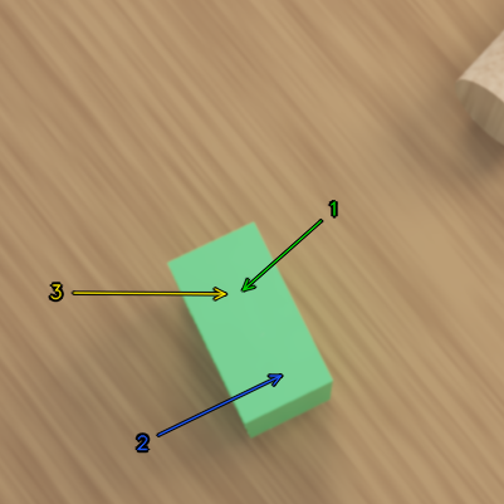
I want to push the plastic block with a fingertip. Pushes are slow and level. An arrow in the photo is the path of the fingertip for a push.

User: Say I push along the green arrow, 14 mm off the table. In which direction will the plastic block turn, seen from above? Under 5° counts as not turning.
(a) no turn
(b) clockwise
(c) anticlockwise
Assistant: c
